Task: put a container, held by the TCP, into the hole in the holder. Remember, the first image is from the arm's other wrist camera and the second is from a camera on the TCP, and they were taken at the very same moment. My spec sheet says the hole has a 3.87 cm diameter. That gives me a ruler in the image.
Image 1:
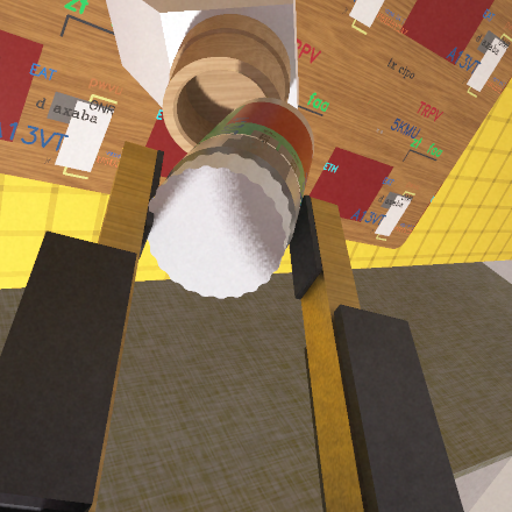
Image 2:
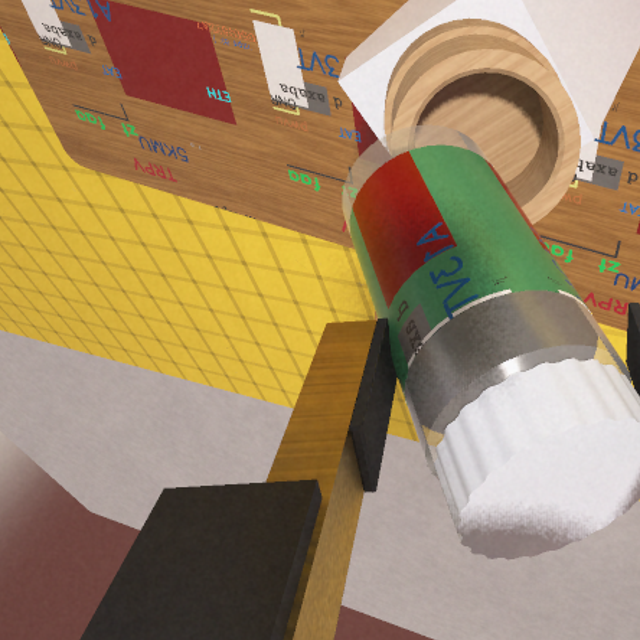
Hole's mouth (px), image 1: [222, 115]
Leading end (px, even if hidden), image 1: [267, 144]
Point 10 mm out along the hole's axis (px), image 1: [219, 127]
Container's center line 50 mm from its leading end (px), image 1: [243, 185]
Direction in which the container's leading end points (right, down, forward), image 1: [0.19, -0.38, 0.91]
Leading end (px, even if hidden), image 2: [417, 192]
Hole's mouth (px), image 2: [487, 150]
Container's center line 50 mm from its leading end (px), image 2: [485, 329]
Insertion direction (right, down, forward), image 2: [-0.13, -0.51, 0.85]
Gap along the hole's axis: 15.3 mm
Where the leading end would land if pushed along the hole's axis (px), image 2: [416, 171]
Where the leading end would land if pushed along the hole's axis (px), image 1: [269, 124]

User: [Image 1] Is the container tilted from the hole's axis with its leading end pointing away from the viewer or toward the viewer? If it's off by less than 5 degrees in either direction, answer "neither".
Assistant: Away

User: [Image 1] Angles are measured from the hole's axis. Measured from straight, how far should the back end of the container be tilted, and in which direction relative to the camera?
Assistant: 16°, away from the camera

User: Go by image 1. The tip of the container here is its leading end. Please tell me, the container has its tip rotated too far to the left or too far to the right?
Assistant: Too far to the right.

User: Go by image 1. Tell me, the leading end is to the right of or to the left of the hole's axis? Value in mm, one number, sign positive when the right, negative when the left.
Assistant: 19.5

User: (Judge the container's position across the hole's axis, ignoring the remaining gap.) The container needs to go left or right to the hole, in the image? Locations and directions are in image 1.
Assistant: Left

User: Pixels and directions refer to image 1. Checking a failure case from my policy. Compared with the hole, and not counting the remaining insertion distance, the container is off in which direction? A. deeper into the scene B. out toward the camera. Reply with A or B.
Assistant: A
